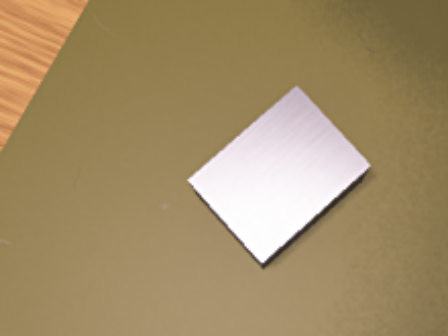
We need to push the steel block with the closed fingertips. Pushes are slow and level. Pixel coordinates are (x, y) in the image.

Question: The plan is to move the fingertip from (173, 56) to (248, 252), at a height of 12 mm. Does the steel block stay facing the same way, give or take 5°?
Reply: No.
